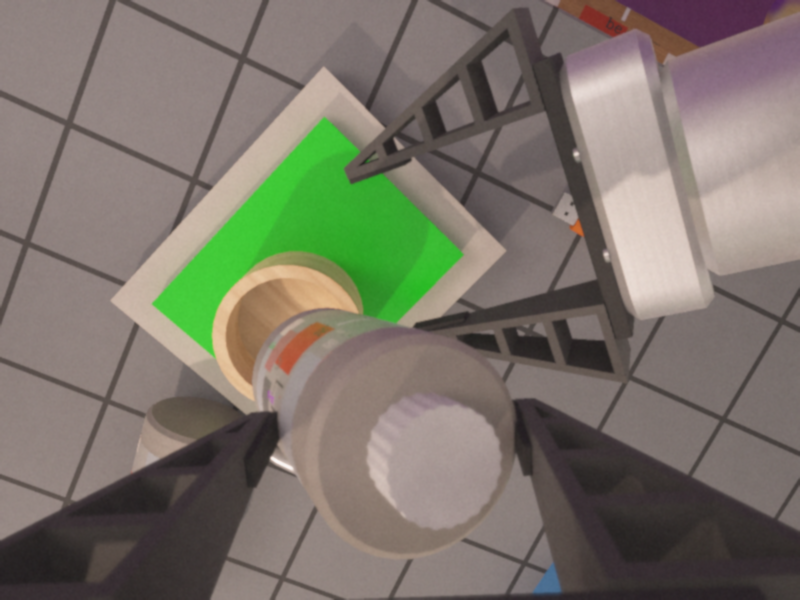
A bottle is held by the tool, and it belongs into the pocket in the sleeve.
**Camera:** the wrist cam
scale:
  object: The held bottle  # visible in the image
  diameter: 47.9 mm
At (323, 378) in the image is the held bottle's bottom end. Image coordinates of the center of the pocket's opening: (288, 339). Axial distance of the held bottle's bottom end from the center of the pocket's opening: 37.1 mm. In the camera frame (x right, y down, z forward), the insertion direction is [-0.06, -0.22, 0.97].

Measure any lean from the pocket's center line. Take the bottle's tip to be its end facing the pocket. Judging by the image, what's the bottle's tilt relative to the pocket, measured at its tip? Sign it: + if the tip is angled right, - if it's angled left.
-14°

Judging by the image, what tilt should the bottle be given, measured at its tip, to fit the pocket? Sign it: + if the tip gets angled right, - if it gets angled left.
14°

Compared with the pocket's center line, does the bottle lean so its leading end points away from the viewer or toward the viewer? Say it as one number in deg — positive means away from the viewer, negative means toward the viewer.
14

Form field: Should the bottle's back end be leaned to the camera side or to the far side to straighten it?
The back end should be leaned 14° to the far side.

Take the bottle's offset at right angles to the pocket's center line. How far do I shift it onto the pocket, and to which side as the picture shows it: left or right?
16.0 mm to the left

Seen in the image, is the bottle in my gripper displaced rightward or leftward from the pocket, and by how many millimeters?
Rightward, 16.0 mm

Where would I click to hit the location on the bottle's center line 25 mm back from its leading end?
(343, 392)

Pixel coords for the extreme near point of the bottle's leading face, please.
(338, 314)

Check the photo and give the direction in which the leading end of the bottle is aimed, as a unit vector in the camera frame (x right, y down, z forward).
[-0.35, -0.05, 0.94]

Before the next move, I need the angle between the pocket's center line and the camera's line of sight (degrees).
17

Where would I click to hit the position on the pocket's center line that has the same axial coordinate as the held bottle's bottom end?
(276, 370)

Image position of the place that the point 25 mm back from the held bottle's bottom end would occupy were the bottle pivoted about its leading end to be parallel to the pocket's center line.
(318, 406)

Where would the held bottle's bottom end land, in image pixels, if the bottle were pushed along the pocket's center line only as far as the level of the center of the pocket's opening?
(329, 346)
